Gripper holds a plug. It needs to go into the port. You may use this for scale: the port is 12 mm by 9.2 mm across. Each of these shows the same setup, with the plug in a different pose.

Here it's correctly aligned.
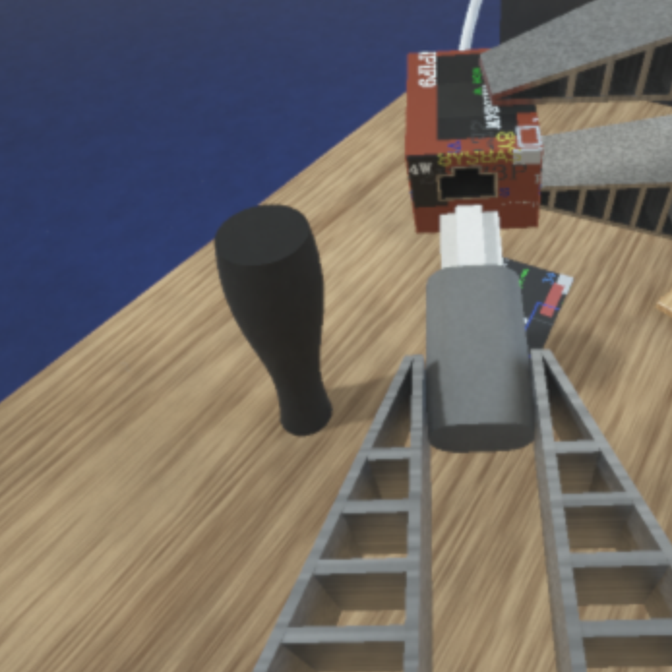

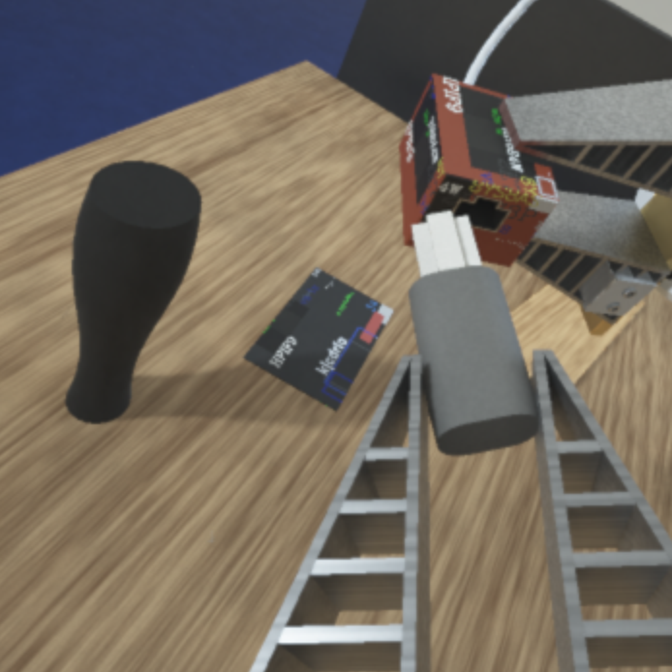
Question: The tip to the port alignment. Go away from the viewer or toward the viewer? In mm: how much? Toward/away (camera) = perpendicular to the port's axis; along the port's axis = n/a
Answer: 9.7 mm away

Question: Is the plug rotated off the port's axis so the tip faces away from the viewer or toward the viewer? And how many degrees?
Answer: 1° away

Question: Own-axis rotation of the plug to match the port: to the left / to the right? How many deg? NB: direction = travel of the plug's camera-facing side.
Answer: 26° right

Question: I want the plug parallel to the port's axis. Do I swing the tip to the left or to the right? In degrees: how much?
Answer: 6° right

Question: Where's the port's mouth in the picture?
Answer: (478, 215)

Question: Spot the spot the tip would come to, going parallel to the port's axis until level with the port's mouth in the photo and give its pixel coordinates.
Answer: (436, 191)

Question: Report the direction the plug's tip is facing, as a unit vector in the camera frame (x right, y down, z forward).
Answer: [-0.16, -0.69, 0.71]

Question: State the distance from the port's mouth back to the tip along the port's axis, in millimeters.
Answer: 11.6

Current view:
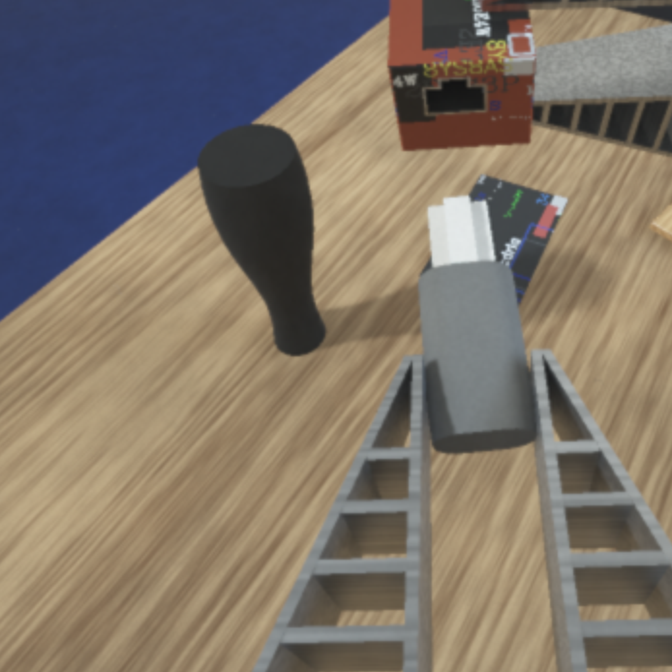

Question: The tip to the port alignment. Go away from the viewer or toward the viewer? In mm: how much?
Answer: 12.2 mm toward

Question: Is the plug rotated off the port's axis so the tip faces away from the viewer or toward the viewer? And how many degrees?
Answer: 0°

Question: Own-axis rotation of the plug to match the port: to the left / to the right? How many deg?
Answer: 0°

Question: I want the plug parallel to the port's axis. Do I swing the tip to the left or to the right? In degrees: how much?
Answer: 4° right

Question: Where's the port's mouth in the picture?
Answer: (455, 99)

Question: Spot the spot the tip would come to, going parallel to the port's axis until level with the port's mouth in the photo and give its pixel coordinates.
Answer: (454, 139)

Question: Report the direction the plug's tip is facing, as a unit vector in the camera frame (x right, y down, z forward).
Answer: [-0.08, -0.80, 0.59]

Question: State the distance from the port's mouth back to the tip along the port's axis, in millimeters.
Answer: 19.6

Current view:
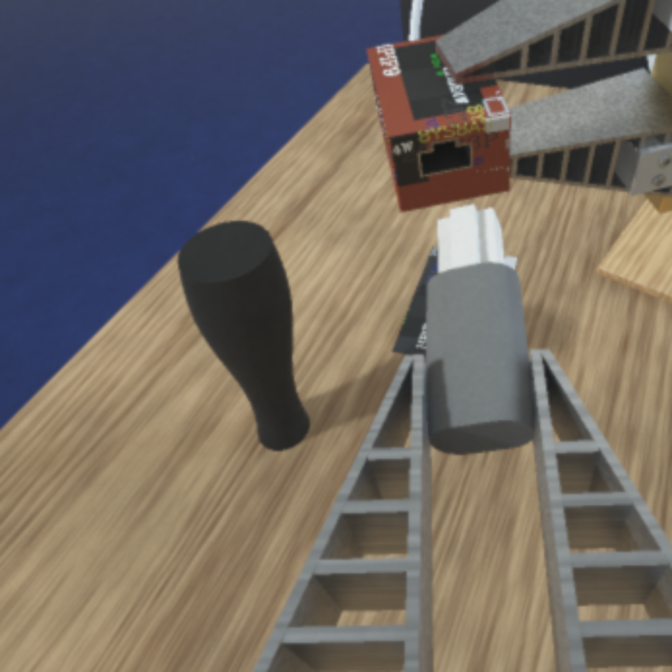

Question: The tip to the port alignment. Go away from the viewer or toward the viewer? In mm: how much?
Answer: 4.3 mm away

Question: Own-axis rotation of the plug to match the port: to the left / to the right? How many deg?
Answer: 14° right

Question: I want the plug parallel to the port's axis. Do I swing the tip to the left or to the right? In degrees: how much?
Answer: 11° left

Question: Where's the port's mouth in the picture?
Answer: (445, 159)

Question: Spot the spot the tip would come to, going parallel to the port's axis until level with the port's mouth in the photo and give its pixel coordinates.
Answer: (444, 146)

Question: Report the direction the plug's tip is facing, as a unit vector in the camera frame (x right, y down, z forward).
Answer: [-0.01, -0.73, 0.68]

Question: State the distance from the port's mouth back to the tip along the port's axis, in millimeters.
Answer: 24.6

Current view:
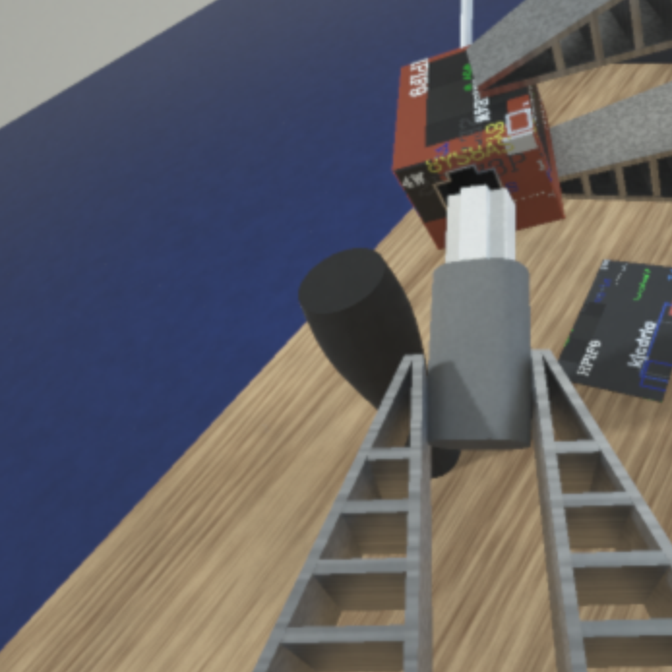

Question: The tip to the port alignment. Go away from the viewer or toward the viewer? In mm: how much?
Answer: 0.7 mm away

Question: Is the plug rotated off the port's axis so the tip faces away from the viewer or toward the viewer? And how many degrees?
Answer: 17° toward

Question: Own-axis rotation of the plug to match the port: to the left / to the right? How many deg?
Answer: 2° left

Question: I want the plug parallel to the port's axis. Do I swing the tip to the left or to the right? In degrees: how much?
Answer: 3° left

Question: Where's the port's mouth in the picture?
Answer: (469, 189)

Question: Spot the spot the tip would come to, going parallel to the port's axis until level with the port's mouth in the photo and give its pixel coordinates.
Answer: (481, 186)

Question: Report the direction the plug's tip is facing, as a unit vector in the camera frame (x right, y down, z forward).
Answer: [0.05, -0.88, 0.47]

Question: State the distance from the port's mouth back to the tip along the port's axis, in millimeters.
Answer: 3.8

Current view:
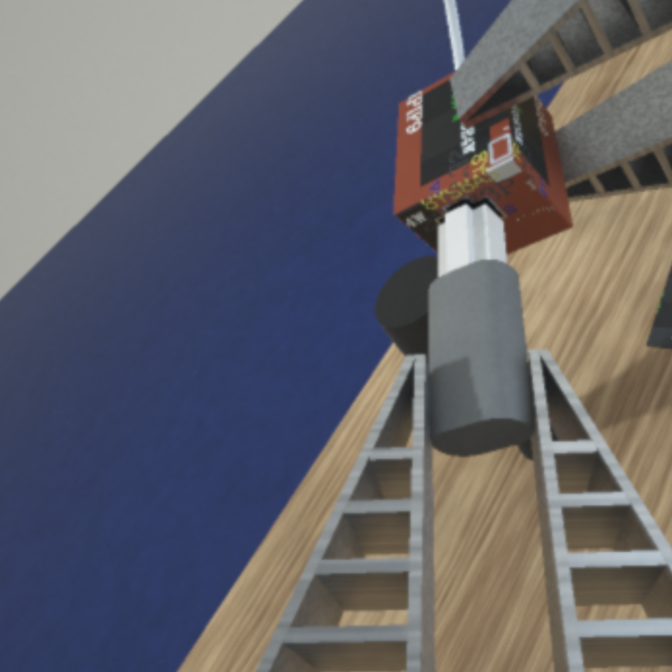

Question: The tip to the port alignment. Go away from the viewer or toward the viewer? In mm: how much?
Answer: 0.1 mm away

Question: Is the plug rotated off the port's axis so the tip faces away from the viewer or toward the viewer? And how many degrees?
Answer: 0°

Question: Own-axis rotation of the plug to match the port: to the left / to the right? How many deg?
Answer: 0°

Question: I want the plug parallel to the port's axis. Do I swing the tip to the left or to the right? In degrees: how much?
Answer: 0°

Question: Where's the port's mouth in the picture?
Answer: (470, 218)

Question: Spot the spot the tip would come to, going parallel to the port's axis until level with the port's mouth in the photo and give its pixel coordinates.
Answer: (470, 218)

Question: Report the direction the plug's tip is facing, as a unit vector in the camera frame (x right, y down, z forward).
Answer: [0.00, -0.73, 0.68]

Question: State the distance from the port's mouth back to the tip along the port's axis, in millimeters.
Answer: 1.4
